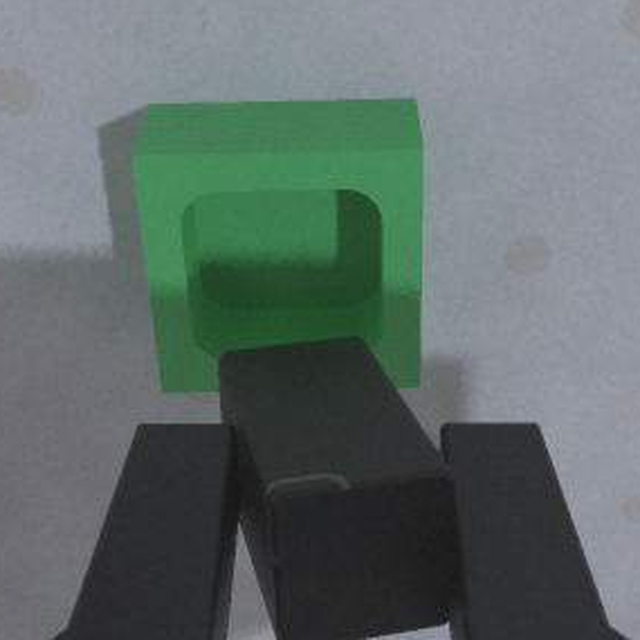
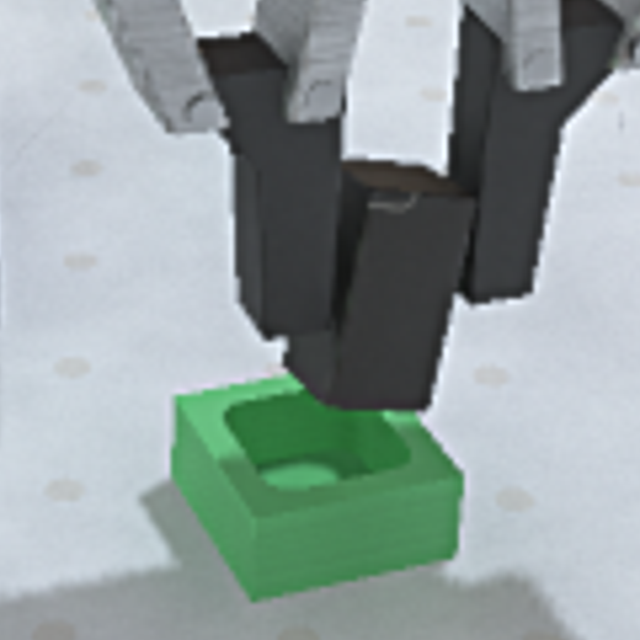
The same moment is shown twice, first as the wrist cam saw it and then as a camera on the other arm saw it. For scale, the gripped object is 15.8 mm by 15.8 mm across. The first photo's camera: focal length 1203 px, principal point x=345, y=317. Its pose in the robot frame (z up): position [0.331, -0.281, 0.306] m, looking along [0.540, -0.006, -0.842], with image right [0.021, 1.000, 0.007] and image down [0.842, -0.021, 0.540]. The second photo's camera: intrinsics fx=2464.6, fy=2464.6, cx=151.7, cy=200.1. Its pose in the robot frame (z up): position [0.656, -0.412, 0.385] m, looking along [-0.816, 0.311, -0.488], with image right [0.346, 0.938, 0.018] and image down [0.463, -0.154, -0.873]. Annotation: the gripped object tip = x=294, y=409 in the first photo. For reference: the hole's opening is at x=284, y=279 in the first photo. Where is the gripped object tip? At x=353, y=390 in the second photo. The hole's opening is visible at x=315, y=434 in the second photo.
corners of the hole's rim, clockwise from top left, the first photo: x=176, y=192, x=382, y=188, x=383, y=358, x=195, y=362
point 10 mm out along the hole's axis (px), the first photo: x=281, y=328
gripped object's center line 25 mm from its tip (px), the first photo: x=352, y=533
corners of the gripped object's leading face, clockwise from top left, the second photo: x=277, y=365, x=381, y=371, x=432, y=415, x=325, y=409
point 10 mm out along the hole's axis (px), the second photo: x=319, y=374
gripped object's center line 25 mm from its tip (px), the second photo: x=392, y=212
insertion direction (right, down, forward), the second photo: [-0.02, 0.87, 0.49]
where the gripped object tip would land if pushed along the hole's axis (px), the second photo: x=348, y=467
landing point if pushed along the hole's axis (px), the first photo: x=297, y=343

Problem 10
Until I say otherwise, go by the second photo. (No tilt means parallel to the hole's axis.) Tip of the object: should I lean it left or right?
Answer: Right.

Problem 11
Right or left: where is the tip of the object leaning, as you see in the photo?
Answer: left

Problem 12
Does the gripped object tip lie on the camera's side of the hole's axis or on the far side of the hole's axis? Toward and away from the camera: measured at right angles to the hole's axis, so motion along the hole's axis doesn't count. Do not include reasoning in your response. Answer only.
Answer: camera's side

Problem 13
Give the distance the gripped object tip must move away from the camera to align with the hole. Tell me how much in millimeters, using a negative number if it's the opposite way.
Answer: 7

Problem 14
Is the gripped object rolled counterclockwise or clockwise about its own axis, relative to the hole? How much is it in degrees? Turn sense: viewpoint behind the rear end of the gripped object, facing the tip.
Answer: clockwise, 1°

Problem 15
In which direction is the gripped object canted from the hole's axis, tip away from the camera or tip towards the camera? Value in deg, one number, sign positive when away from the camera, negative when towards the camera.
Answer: -15

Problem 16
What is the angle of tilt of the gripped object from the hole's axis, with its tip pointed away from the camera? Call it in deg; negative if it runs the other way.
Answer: -15

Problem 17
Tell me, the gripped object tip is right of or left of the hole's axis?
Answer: right

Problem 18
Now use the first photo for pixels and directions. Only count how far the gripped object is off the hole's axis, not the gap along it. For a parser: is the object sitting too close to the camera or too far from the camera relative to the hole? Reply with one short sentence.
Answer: It is too far from the camera.

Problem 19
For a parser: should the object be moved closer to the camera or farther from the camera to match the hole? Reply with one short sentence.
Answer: It should be moved closer to the camera.
